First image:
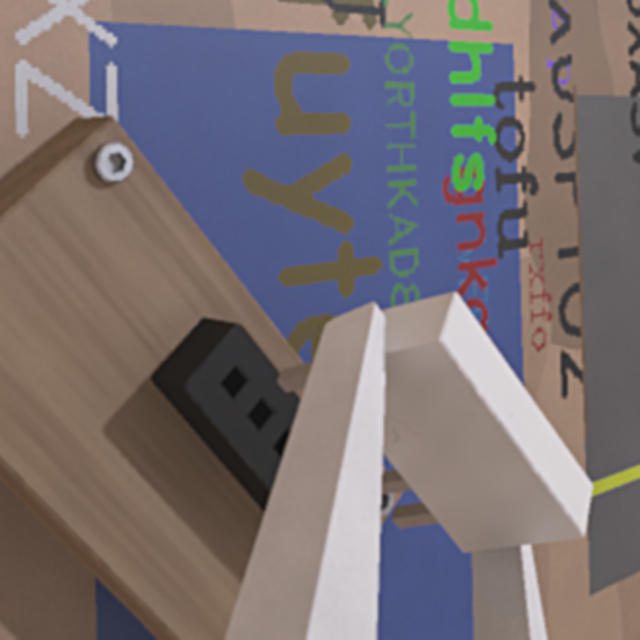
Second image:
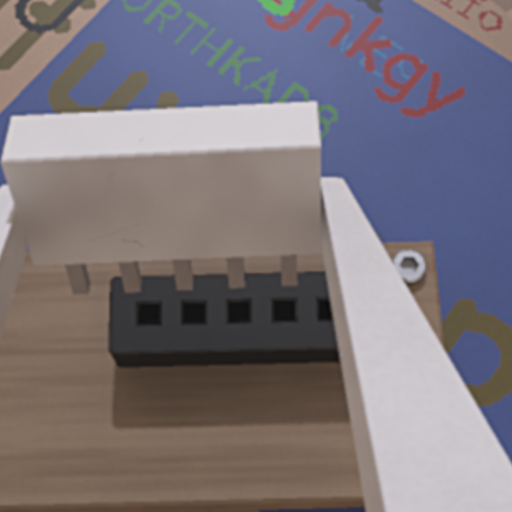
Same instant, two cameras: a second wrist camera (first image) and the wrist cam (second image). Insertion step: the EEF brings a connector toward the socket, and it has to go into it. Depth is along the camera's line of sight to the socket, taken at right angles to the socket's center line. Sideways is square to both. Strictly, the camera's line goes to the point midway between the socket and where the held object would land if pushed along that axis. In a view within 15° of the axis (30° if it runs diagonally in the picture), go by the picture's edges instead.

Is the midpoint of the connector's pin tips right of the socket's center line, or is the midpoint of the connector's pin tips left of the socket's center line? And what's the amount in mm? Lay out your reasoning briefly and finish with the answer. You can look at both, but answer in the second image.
Leading end at (185, 284), socket at (239, 311)
Gap along the axis ≈ 23.4 mm
Pushed straight in, it lands at (194, 324)
Its miss has a component of 46.5 px left
Scale that way ≈ 5.67 px/mm
Offset = 46.5 / 5.67 = 8.2 mm
Final answer: 8.2 mm left

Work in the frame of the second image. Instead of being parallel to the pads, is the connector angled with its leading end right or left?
right

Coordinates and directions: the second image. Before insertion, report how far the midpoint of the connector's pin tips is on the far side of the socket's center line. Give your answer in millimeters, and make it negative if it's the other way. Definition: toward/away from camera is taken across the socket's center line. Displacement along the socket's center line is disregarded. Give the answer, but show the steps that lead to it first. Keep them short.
The second image: leading end at (185, 284), socket at (239, 311)
The first image: leading end at (342, 451), socket at (287, 445)
Let g be the gap along the axis, d the offset away from the second image's camera, and s the offset to the right in the second image
s ≈ -8.2 mm
In the second image it looks 4.6 mm out along the axis: 0.28 g + 0.96 d + 0.08 s = 4.6
In the first image it looks 8.3 mm out along the axis: 0.63 g + 0.26 d + 0.74 s = 8.3
Solving: g = 23.4 mm, d = -1.3 mm
Final answer: -1.3

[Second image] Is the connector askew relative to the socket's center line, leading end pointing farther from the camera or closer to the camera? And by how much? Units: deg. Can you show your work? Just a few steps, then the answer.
Leading end at (185, 284)
30 mm back along its center line: (162, 139)
If it were straight, that would be at (168, 211)
The difference has a component of 79.2 px farther from the camera
At about 7.1 px/mm, that's 79.2 / 7.1 = 11.2 mm
Its tail end leans asin(11.2 / 30) = 22° that way, so its leading end points closer to the camera
Final answer: 22° closer

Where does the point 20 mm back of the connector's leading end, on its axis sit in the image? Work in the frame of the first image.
(452, 430)

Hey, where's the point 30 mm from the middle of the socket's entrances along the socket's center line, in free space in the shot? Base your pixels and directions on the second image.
(235, 254)

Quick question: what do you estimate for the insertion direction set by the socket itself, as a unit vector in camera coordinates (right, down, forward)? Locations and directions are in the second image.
[0.01, 0.37, 0.93]

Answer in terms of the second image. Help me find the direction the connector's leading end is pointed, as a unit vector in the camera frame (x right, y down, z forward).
[0.06, 0.68, 0.73]

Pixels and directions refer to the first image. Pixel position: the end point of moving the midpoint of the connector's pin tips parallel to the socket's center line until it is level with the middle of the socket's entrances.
(254, 425)

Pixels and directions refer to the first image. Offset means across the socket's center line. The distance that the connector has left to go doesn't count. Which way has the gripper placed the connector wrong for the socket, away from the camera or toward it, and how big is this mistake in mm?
Toward the camera, 8.1 mm.

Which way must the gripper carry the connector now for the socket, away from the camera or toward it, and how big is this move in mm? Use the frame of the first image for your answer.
Away from the camera, 8.1 mm.

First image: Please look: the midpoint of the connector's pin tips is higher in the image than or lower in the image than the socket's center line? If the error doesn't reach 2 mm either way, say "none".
none

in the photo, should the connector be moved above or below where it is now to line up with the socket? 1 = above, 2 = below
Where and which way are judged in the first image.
2
